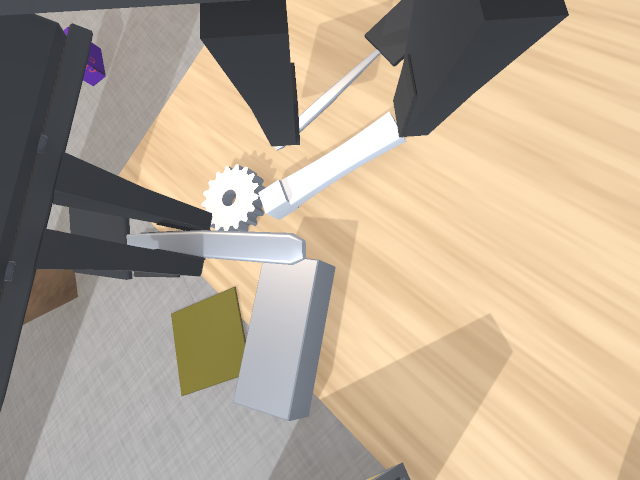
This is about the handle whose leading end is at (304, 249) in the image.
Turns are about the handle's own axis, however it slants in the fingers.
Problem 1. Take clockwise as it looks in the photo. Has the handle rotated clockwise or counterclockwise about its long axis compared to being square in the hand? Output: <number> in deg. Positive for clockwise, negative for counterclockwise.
-16.7
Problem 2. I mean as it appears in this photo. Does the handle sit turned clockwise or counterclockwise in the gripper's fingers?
counterclockwise
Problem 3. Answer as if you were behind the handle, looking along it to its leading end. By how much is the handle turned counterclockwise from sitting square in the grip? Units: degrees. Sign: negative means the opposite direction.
-16.7
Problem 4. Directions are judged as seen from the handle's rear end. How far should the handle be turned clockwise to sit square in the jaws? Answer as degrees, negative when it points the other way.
-16.7
